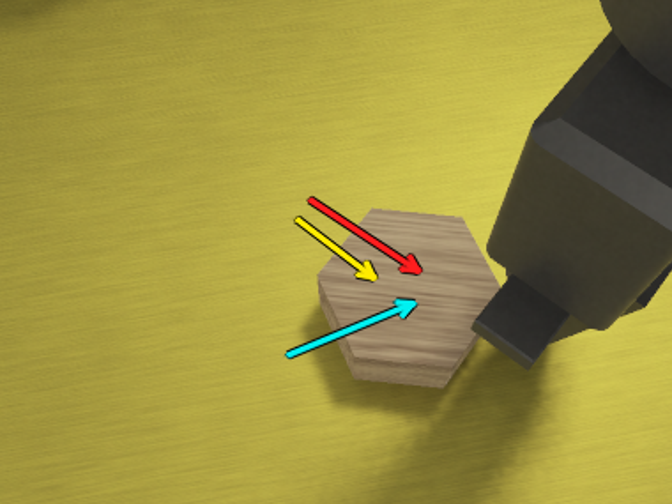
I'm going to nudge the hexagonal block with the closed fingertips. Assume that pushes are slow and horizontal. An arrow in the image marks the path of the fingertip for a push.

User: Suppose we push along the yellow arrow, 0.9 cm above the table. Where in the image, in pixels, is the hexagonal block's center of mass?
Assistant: (407, 298)

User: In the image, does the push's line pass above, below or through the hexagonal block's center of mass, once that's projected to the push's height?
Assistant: Through it

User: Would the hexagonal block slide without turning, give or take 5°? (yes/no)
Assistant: yes
